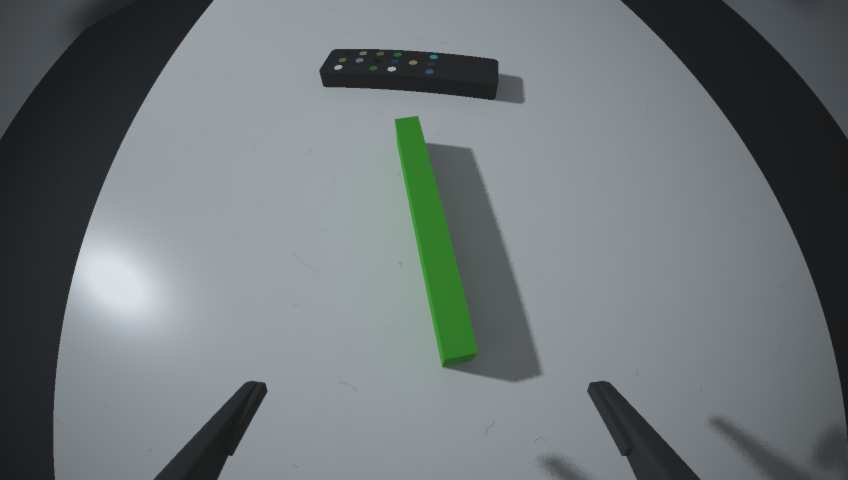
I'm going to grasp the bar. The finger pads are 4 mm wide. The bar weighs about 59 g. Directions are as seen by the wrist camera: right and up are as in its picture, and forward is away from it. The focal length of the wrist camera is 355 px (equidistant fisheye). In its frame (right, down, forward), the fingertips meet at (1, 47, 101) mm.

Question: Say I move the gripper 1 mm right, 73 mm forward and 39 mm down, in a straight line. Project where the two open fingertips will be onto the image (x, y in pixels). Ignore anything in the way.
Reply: (330, 400) and (524, 400)

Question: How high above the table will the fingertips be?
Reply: -4 mm

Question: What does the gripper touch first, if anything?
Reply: The table
